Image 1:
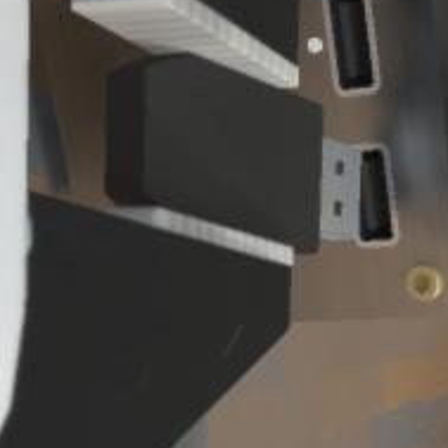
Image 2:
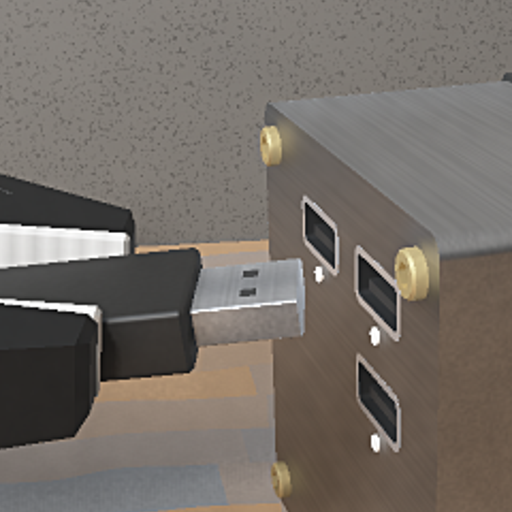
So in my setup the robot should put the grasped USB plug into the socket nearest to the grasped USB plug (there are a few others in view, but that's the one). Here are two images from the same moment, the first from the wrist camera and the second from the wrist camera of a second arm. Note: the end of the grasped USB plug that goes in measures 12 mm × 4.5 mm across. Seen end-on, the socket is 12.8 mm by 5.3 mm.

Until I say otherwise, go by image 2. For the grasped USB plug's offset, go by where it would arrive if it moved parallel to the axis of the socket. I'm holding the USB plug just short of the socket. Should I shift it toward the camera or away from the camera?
I should shift it toward the camera.
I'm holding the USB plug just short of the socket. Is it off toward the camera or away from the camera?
It's off away from the camera.
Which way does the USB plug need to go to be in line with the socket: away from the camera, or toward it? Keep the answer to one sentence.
It needs to go toward the camera.
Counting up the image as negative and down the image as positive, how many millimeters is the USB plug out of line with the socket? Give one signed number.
-0.7 mm
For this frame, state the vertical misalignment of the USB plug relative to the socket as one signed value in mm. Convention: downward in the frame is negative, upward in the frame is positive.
+0.7 mm
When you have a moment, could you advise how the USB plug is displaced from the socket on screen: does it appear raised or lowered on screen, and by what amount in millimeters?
Raised, 0.7 mm
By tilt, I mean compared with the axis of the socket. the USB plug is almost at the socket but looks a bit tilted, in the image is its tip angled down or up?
its tip is angled down.
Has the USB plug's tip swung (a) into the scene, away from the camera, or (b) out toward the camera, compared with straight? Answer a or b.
b
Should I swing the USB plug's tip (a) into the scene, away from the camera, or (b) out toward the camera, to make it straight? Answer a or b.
a
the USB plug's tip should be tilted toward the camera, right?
no
